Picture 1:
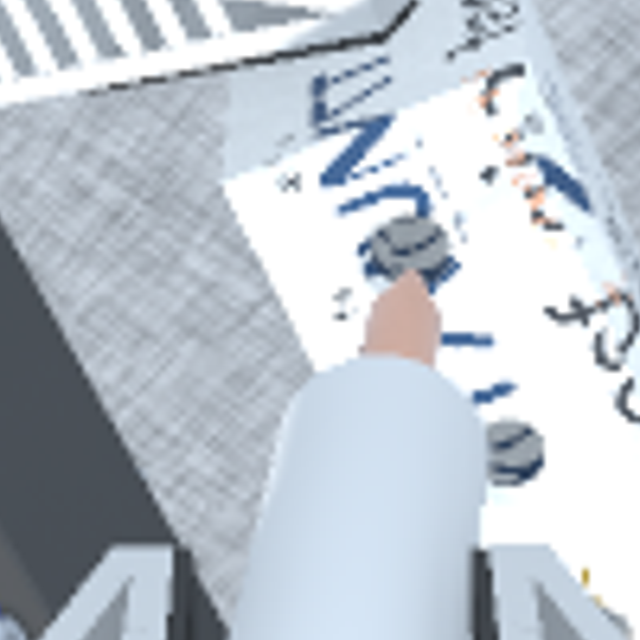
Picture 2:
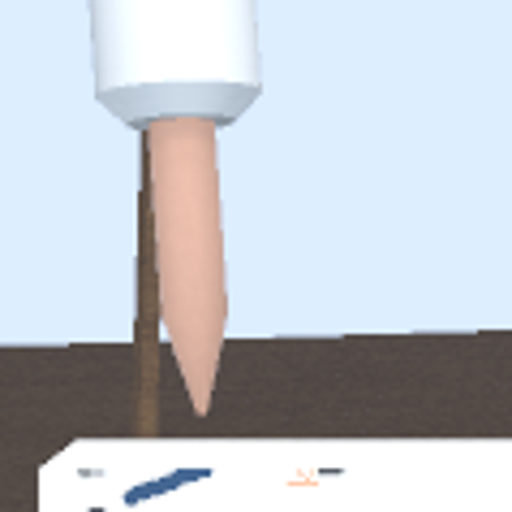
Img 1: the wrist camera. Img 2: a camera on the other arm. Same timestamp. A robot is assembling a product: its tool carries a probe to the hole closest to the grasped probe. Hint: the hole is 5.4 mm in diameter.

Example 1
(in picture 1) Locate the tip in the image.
(412, 272)
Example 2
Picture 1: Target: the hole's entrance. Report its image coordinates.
(412, 257)
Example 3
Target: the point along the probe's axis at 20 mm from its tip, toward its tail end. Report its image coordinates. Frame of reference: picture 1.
(387, 424)
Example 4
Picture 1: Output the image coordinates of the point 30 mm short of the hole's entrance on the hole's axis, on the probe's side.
(430, 508)
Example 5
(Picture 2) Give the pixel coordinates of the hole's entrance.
(202, 444)
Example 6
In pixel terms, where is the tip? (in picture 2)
(202, 414)
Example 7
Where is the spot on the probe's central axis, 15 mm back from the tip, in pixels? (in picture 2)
(187, 205)
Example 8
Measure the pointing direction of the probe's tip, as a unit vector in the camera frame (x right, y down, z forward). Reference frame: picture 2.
[0.07, 1.00, 0.02]
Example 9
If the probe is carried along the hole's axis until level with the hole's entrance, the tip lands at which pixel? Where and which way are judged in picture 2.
(201, 444)
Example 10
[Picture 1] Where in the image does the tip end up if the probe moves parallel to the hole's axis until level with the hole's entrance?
(411, 257)
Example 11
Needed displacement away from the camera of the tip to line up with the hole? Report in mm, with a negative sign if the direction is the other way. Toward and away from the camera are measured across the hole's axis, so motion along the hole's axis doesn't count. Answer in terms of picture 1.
0
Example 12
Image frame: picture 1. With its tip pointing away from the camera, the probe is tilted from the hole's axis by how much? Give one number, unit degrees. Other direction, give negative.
+2
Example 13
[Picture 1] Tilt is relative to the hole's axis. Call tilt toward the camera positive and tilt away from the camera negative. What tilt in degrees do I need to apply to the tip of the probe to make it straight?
+2°
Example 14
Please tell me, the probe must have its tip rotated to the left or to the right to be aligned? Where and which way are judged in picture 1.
To the left.
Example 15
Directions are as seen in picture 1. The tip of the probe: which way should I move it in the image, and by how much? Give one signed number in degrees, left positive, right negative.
6°
